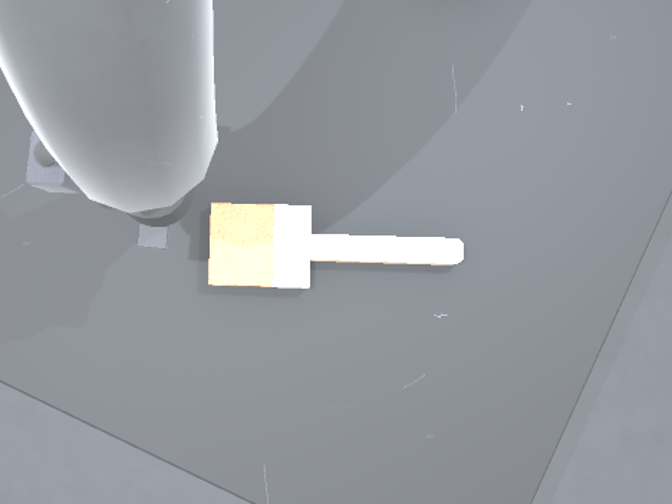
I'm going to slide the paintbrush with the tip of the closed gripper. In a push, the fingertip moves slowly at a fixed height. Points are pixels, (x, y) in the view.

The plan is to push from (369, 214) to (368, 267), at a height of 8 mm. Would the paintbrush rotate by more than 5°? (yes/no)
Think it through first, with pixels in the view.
In the view, it goes mostly down.
The center of mass is at (304, 247).
The push's line passes right of the center of mass.
Pushing down, right of the center of mass, turns it clockwise.
Answer: yes
